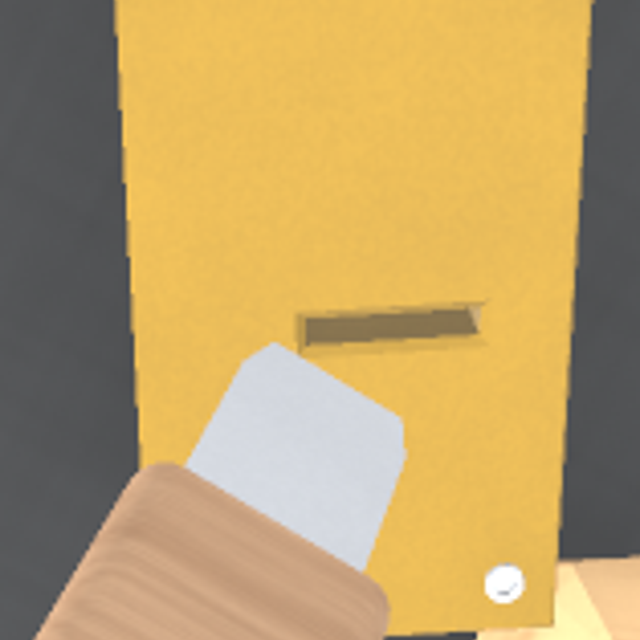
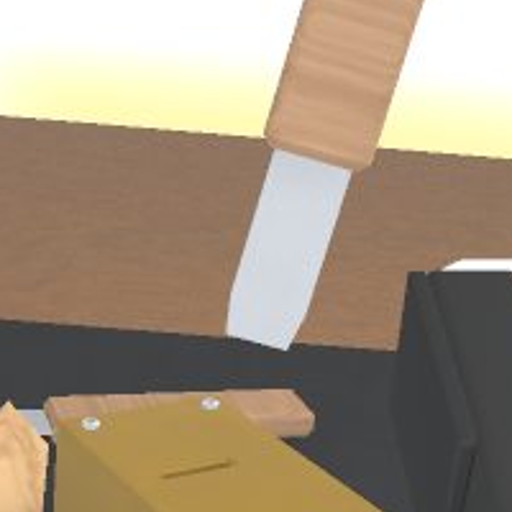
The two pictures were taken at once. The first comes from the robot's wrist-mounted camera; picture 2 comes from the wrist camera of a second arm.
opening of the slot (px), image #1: (393, 329)
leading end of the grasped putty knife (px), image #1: (336, 383)
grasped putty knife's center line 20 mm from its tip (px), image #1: (296, 471)
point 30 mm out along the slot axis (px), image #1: (426, 439)
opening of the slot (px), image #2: (197, 467)
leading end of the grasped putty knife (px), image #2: (256, 342)
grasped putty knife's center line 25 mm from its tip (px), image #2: (293, 222)
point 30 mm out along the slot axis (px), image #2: (210, 334)
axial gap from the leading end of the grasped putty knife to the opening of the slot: 29.4 mm
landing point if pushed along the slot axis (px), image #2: (241, 471)
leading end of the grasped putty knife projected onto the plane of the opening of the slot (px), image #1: (313, 280)
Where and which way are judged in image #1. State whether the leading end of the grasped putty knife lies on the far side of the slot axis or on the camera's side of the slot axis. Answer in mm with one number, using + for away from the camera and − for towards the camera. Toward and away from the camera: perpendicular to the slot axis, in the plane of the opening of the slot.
-7.0
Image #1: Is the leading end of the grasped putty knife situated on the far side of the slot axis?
no
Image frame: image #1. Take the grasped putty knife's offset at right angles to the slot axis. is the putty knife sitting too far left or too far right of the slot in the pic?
too far left
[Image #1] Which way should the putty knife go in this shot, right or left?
It should go right.
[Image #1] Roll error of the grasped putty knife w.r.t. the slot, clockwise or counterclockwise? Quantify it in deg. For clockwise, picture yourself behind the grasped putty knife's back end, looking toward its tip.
30 degrees clockwise
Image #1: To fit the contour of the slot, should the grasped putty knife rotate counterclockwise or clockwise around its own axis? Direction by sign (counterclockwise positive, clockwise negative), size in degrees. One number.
30
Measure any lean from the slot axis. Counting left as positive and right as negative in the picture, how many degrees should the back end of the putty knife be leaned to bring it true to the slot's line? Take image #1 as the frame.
-13°
